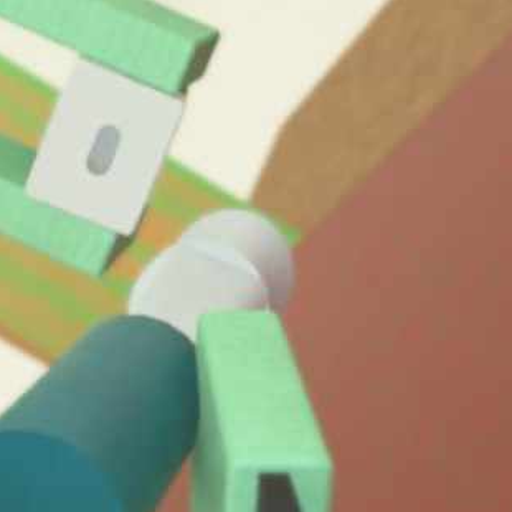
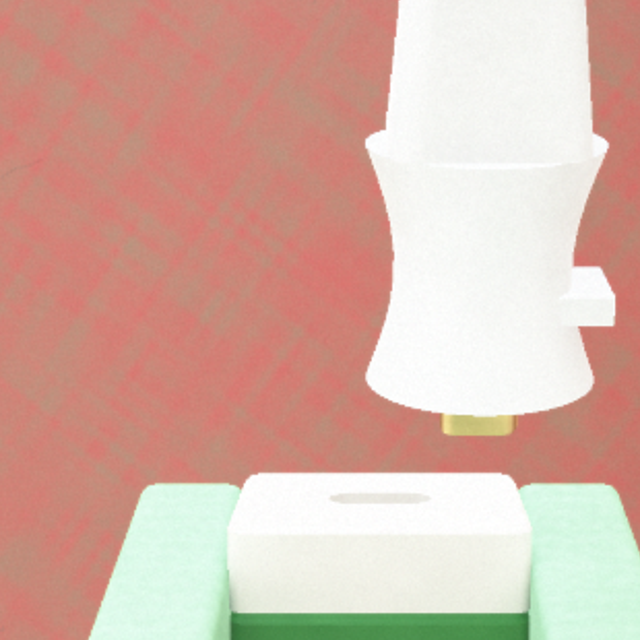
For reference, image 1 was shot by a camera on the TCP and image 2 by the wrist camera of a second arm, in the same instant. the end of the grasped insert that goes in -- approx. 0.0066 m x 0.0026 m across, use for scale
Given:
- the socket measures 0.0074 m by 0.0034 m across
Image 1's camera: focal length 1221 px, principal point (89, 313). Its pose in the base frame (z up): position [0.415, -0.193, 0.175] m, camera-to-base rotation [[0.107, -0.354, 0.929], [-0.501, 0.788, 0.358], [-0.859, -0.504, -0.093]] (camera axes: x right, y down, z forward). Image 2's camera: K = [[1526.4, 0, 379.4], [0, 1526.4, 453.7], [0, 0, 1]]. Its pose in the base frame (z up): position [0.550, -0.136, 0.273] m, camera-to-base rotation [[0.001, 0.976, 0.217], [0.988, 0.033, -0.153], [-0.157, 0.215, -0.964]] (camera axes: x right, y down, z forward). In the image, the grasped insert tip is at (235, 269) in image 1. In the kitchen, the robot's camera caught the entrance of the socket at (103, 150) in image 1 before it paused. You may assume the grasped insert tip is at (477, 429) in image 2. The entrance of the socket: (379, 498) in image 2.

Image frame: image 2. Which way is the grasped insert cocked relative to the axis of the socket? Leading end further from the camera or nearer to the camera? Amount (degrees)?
12° further
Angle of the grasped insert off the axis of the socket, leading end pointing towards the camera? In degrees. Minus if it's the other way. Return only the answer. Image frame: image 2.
-12
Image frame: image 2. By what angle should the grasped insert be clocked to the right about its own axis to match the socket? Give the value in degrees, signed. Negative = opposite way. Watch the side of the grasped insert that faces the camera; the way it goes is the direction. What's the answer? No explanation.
-1
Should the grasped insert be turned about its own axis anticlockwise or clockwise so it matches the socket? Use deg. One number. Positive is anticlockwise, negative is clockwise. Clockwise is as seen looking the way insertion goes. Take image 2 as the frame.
-1
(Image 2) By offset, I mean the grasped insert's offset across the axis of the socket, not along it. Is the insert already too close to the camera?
No
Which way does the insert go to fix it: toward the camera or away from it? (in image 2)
Toward the camera, 23 mm.
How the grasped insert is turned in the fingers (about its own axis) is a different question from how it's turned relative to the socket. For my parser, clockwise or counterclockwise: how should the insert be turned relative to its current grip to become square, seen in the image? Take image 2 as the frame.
counterclockwise
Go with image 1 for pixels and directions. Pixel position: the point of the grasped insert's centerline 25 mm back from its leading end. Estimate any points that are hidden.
(196, 318)
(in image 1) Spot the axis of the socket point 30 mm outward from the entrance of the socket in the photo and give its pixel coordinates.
(79, 212)
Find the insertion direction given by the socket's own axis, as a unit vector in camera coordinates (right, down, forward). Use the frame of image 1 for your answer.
[0.10, -0.36, 0.93]
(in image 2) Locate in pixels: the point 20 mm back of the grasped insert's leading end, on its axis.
(484, 201)
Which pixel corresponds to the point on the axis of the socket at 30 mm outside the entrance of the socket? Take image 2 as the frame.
(379, 63)
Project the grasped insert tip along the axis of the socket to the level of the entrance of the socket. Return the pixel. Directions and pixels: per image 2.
(477, 434)
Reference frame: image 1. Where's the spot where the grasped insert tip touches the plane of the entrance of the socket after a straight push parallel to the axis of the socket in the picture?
(235, 268)
